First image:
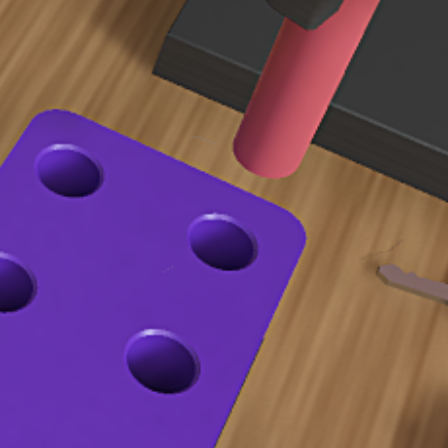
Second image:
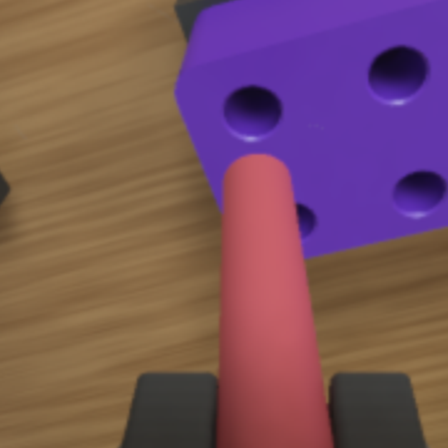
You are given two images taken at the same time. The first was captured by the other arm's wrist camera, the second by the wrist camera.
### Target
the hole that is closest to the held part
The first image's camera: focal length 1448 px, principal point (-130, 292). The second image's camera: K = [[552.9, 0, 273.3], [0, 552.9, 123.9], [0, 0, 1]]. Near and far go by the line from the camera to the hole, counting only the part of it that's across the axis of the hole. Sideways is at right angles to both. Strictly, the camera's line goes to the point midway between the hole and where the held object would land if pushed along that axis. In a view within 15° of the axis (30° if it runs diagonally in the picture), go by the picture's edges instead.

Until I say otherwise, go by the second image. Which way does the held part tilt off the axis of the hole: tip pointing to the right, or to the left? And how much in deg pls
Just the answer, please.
2° left
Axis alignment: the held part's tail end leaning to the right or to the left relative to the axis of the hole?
Right
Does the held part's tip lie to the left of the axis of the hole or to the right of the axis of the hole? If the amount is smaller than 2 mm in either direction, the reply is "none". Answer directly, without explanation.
none
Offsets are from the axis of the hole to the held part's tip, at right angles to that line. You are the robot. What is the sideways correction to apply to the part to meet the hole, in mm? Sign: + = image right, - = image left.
-1.1 mm
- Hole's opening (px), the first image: (222, 242)
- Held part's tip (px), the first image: (266, 151)
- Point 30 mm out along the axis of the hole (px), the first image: (271, 142)
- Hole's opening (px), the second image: (252, 113)
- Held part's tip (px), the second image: (257, 182)
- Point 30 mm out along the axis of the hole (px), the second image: (251, 188)
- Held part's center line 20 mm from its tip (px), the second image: (262, 257)
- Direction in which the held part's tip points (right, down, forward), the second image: [-0.07, -0.49, 0.87]
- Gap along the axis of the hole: 28.4 mm
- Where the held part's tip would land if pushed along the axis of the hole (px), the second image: (257, 112)
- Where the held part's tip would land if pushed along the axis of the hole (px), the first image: (220, 245)
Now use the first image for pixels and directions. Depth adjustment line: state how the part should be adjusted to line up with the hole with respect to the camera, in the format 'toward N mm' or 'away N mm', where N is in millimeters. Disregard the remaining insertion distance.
away 1.1 mm
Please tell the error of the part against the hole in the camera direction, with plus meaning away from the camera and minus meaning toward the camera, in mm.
-1.1 mm
